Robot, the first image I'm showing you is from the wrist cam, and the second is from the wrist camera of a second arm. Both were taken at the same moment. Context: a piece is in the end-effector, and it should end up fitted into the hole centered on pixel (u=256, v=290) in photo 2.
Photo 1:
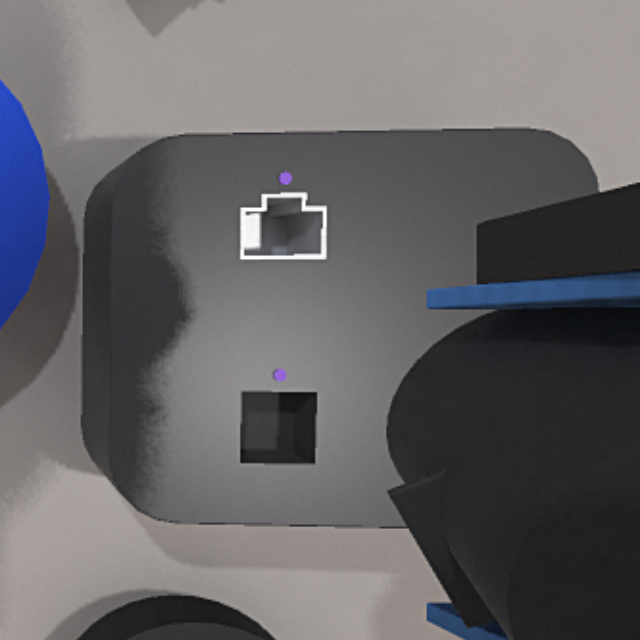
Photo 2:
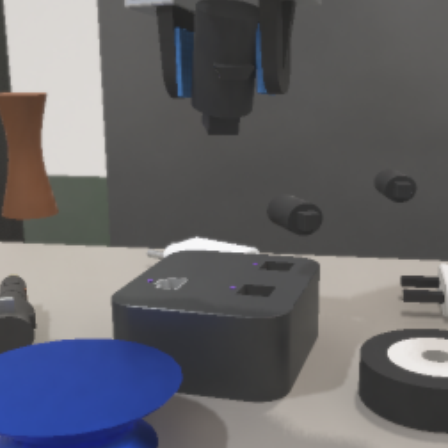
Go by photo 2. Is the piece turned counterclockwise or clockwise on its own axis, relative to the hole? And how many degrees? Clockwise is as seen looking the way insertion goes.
counterclockwise, 31 degrees
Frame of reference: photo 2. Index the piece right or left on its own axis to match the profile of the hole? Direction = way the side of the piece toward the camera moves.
left
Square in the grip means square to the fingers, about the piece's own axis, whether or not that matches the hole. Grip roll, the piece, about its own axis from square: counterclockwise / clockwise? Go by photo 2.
counterclockwise
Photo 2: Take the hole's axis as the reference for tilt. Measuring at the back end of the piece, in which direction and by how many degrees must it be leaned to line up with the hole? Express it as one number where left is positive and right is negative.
+5°
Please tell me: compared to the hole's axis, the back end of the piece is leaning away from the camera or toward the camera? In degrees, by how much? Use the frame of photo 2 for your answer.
toward, 16 degrees
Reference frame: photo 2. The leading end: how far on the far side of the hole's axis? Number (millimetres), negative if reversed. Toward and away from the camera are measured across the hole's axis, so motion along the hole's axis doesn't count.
4
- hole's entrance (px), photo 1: [278, 427]
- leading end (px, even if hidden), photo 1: [502, 389]
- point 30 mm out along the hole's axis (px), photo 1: [364, 464]
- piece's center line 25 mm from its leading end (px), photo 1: [623, 481]
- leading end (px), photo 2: [219, 129]
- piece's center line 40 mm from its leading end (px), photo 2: [228, 11]
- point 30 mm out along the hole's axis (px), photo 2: [256, 209]
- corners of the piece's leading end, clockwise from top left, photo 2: [202, 123], [230, 123], [237, 135], [208, 135]
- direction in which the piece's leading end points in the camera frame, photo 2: [-0.09, 0.84, 0.54]
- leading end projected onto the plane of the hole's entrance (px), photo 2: [221, 287]
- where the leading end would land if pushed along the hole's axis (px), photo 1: [280, 349]
